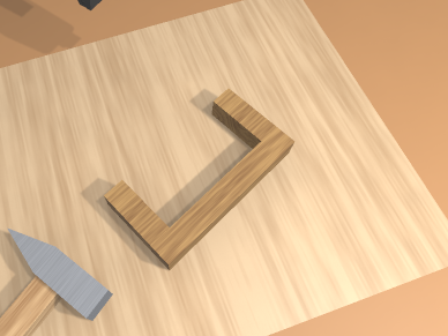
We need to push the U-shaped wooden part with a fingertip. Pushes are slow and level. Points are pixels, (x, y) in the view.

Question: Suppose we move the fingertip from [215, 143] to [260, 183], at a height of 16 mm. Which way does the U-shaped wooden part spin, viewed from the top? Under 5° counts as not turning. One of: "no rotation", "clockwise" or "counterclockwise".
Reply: clockwise
